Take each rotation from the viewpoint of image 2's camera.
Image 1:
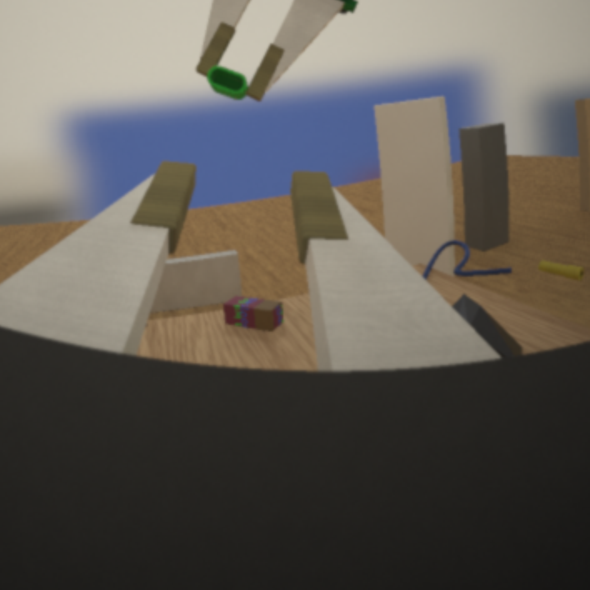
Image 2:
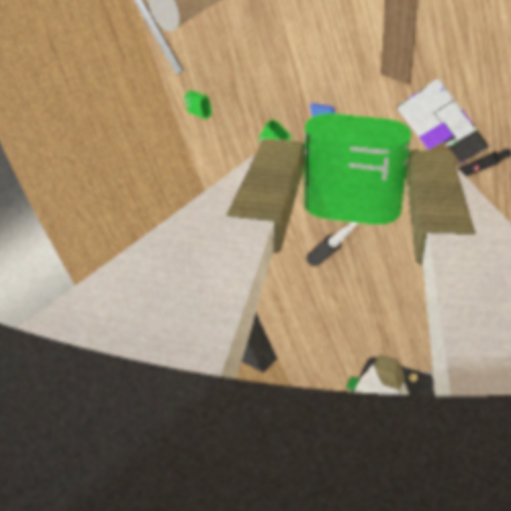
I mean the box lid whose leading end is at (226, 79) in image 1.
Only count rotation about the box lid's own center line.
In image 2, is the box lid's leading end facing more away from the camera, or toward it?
Away
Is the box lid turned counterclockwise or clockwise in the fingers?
Clockwise
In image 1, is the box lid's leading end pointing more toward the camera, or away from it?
Toward
